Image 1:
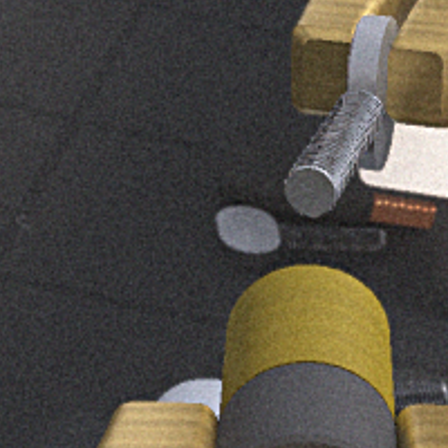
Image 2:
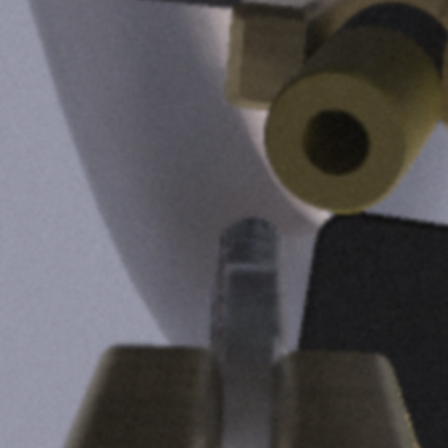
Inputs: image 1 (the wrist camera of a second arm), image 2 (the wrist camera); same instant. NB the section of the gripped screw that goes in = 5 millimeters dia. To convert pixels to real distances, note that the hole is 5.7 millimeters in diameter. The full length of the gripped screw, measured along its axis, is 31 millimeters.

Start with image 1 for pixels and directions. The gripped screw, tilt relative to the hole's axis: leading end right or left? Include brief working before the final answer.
Leading end at [310, 191]
30 mm back along its center line: [382, 77]
If it were straight, that would be at [311, 72]
The difference has a component of 70.2 px right
At about 9.83 px/mm, that's 70.2 / 9.83 = 7.1 mm
Its back end leans asin(7.1 / 30) = 14° that way, so its leading end points left
=> left

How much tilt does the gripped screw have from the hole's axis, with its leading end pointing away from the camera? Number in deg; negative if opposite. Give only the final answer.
0

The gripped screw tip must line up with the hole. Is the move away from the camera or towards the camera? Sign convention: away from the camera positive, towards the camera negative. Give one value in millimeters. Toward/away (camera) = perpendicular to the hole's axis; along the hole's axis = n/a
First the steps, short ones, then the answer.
Image 1: leading end at [310, 191], hole at [308, 335]
Image 2: leading end at [251, 248], hole at [335, 142]
Let g be the gap along the axis, d the offset away from image 1's camera, and s the offset to the right in image 1
s ≈ 0.0 mm
In image 1 it looks 12.7 mm out along the axis: 0.47 g - 0.88 d = 12.7
In image 2 it looks 0.0 mm across the axis (right is positive): -0.55 d + 0.84 s = 0.0
Solving: g = 27.0 mm, d = 0.0 mm
=> 0.0

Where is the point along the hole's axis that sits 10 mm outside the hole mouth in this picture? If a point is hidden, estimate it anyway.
[309, 276]

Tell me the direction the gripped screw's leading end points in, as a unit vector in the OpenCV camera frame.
[-0.15, 0.45, -0.88]

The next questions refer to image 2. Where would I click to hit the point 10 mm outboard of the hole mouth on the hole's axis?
[307, 178]

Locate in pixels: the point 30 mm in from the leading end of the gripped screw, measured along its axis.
[244, 426]

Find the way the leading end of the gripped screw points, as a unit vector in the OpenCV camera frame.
[-0.08, -0.36, 0.93]

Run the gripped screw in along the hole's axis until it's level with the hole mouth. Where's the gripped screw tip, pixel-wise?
[335, 142]

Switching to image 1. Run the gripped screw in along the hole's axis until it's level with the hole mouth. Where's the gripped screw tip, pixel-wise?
[308, 335]
